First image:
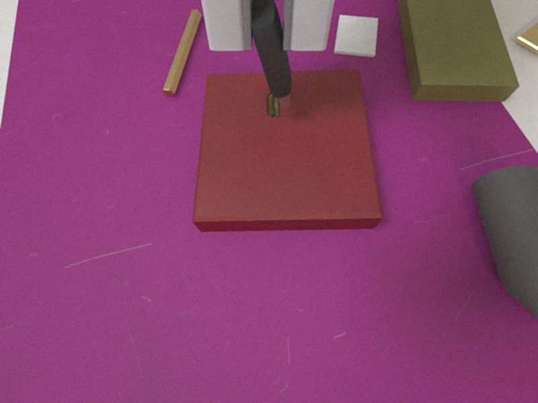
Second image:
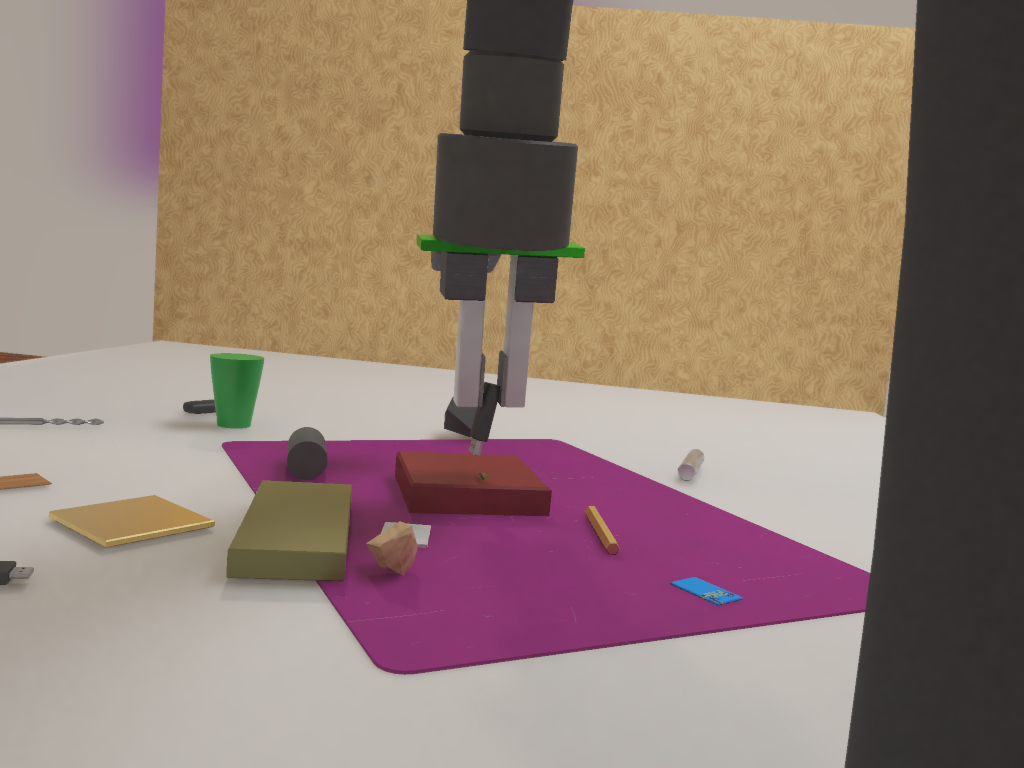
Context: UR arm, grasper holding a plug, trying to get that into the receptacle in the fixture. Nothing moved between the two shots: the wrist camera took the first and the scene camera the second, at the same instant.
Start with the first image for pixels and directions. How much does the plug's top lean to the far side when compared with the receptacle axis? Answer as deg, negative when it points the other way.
-3
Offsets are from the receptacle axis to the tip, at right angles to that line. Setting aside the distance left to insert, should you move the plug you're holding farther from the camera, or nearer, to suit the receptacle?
Farther
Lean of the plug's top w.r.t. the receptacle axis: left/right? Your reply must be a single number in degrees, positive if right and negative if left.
-10
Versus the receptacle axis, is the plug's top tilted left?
yes
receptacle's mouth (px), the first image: [273, 104]
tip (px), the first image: [284, 95]
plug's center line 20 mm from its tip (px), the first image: [275, 62]
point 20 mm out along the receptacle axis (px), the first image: [271, 73]
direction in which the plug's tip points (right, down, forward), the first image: [0.22, 0.34, 0.91]
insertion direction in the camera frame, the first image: [0.05, 0.40, 0.92]
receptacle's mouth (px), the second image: [483, 475]
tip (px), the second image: [474, 453]
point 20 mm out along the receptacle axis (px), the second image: [486, 442]
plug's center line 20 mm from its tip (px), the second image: [483, 420]
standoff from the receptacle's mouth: 12 mm
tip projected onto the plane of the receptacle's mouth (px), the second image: [472, 473]
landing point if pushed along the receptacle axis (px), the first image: [284, 112]
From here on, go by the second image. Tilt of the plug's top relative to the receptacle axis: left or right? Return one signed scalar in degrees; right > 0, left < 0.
+9
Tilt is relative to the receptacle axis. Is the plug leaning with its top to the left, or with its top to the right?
Top to the right
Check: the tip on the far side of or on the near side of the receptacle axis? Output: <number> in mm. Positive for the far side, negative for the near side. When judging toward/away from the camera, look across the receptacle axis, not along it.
+4
